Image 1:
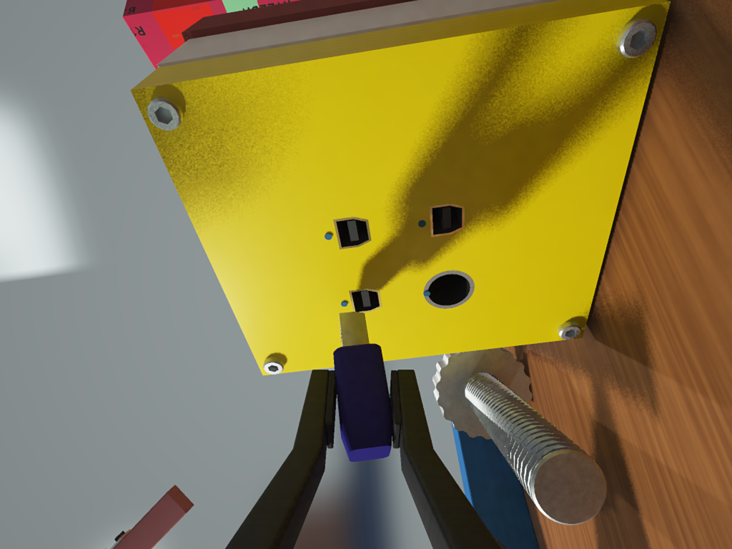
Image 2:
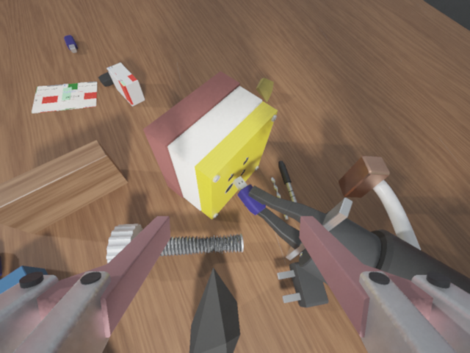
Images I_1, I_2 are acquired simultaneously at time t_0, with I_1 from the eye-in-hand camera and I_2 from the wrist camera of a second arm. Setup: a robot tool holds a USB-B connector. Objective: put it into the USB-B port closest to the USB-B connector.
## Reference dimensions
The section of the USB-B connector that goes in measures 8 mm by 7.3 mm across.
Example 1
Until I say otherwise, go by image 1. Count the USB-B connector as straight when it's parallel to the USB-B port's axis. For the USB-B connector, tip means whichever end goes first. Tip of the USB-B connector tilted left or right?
Left
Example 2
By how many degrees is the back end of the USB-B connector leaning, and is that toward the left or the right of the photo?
5.4°, toward the right.
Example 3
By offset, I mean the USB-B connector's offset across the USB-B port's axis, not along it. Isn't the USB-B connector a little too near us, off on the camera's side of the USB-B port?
No
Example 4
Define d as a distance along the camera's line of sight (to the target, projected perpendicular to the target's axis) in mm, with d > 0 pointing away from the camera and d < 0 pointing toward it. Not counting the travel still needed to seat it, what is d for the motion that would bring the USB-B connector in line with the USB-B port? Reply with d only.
-0.8
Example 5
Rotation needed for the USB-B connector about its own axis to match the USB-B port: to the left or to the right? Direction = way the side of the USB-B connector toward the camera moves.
Left
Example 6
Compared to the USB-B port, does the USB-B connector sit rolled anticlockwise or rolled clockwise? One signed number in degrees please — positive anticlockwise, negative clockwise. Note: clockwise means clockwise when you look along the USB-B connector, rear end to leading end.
-8.2
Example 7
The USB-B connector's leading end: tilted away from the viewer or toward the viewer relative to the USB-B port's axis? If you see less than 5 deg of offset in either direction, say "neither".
Toward
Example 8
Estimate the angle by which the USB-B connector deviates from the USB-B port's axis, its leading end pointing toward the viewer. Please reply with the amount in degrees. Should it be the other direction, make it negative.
14.1
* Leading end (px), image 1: (351, 318)
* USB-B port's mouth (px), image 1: (366, 300)
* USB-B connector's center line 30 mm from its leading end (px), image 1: (365, 421)
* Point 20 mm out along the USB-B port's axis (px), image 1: (368, 352)
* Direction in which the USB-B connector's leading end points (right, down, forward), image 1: [-0.13, -0.80, 0.59]
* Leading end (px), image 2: (236, 179)
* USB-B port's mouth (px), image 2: (230, 177)
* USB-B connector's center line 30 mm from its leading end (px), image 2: (255, 204)
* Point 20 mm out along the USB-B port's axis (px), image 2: (246, 189)
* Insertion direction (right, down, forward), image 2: [-0.78, -0.58, 0.22]
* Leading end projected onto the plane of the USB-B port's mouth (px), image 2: (230, 175)
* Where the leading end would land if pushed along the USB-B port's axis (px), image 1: (351, 303)
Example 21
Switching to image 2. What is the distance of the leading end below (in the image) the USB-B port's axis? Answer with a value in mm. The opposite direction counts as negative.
-1.6
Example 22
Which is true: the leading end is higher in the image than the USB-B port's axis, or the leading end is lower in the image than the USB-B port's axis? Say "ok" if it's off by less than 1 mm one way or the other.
Higher
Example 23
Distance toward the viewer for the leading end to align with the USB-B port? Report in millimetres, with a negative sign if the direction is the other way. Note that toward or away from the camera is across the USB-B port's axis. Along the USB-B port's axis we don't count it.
-4.1
